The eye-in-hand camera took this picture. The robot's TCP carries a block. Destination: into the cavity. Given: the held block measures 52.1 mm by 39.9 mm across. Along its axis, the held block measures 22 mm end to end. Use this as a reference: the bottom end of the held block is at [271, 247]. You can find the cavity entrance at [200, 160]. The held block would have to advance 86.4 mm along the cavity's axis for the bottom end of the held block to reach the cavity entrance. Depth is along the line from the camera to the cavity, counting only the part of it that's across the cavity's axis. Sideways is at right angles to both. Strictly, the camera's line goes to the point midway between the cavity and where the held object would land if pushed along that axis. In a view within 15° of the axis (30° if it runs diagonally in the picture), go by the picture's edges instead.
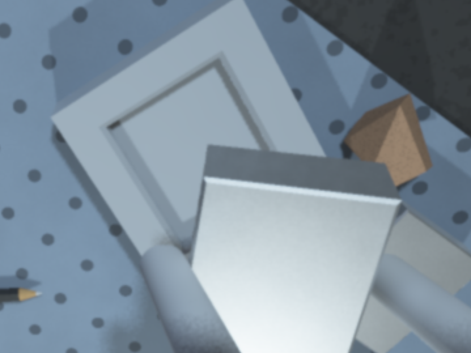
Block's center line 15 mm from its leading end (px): [273, 276]
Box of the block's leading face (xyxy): [182, 146, 379, 338]
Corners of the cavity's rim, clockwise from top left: [105, 128], [219, 58], [294, 192], [182, 250]
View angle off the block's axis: 29°
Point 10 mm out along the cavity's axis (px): [202, 169]
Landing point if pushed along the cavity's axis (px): [228, 150]
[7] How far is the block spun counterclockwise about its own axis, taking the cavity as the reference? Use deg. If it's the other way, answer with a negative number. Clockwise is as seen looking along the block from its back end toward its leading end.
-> -36
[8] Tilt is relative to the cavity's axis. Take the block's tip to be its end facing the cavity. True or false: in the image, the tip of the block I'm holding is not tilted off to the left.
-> True
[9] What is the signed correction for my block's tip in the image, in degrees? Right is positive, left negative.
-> -9°
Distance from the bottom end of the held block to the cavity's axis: 11 mm
